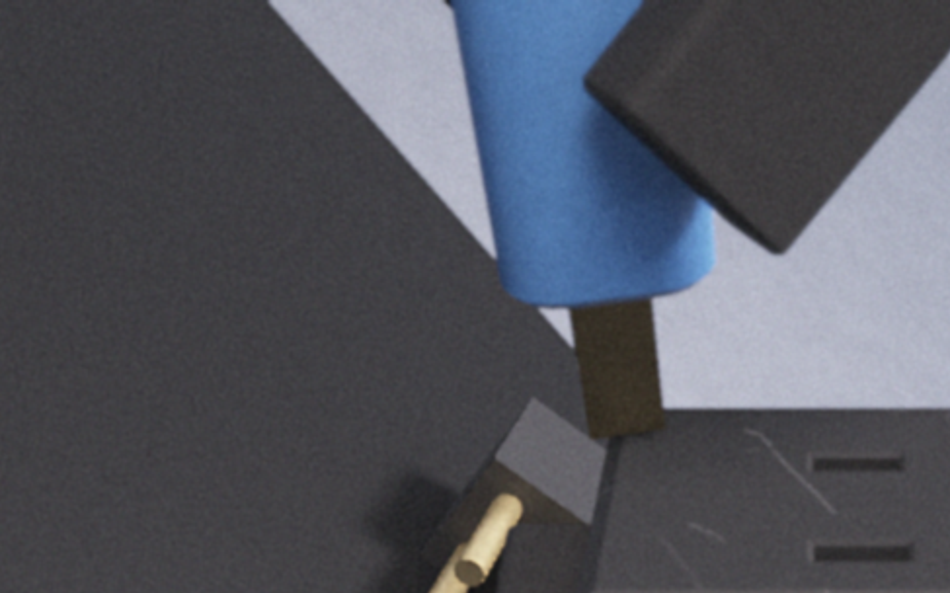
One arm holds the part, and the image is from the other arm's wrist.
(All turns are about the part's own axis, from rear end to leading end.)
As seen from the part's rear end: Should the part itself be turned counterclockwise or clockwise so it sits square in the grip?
counterclockwise
